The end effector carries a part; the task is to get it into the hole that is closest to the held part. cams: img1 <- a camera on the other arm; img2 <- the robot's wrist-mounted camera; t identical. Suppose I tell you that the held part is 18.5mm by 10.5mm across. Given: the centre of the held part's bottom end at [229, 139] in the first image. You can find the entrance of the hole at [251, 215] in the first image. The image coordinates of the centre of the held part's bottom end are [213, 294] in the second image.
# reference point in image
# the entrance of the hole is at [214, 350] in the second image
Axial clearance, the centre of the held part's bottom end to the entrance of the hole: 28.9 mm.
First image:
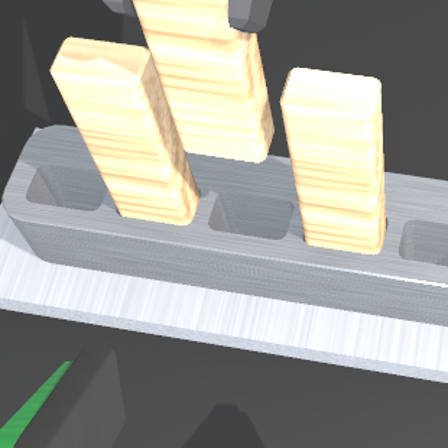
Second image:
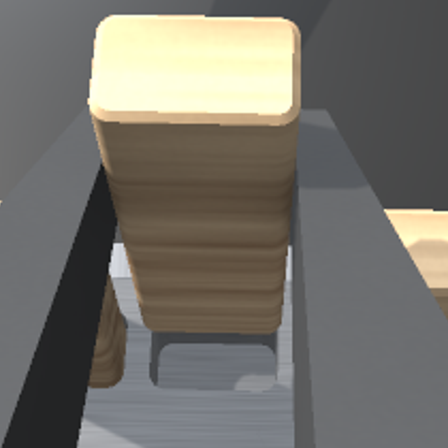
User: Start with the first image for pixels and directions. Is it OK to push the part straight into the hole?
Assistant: Yes. It's lined up and straight, so guide it straight in.
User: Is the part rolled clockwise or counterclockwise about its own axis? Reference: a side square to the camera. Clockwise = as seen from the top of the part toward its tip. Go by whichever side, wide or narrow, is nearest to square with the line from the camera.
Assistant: clockwise
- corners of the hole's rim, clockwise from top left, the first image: [218, 189], [295, 201], [284, 241], [205, 229]
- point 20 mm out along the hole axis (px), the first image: [237, 165]
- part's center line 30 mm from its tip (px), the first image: [202, 37]
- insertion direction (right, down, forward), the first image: [0.02, 0.45, 0.89]
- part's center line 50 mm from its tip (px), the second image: [202, 145]
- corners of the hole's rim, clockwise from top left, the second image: [153, 310], [278, 313], [277, 391], [148, 388]
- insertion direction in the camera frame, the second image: [-0.03, 0.55, 0.83]
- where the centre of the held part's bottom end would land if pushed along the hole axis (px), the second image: [216, 349]
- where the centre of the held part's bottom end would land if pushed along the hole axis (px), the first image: [249, 215]
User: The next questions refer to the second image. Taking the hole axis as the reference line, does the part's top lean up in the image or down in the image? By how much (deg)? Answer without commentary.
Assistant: 0 degrees
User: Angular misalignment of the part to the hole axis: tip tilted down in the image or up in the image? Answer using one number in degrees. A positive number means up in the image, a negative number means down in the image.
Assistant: 0
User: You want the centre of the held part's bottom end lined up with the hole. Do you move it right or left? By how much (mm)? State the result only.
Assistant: left, 0.3 mm
